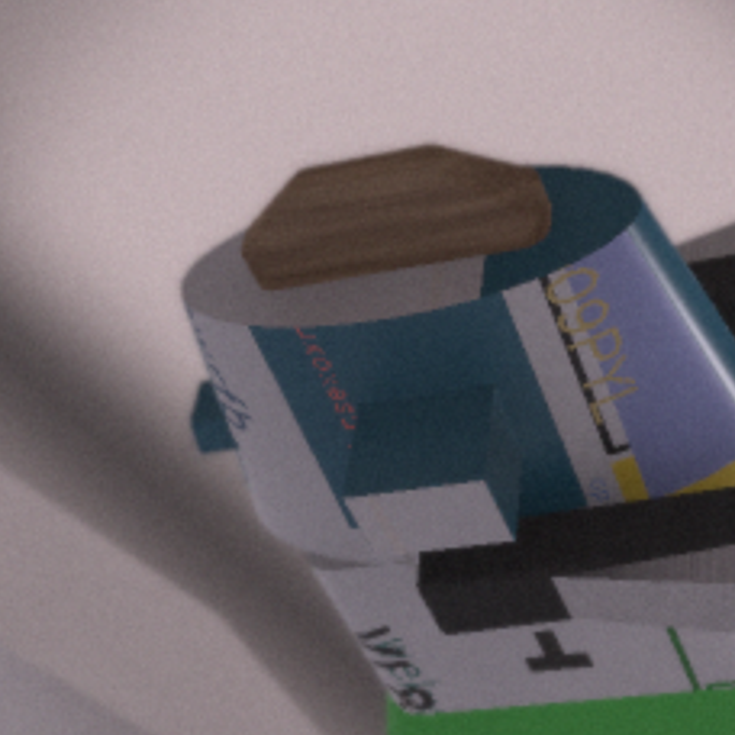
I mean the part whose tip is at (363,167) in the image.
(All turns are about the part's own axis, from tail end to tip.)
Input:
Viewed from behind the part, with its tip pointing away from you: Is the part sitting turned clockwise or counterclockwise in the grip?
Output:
counterclockwise

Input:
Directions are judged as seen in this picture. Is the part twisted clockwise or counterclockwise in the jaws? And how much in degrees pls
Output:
2 deg clockwise
